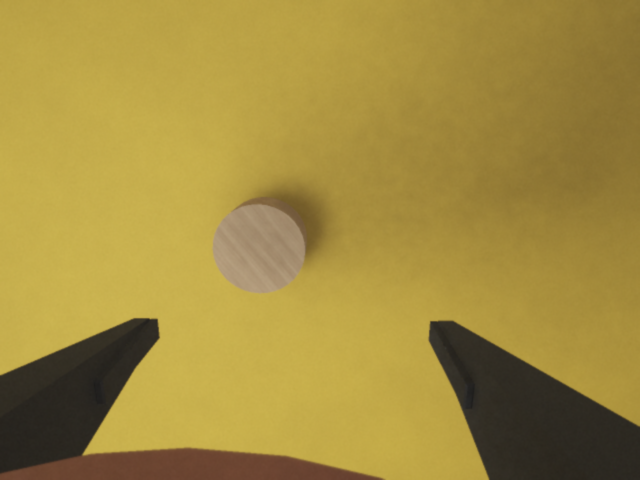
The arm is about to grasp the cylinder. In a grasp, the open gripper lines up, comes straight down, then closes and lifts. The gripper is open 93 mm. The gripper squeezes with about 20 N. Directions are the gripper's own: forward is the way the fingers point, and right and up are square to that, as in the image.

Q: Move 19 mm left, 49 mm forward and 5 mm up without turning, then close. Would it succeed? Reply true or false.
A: true
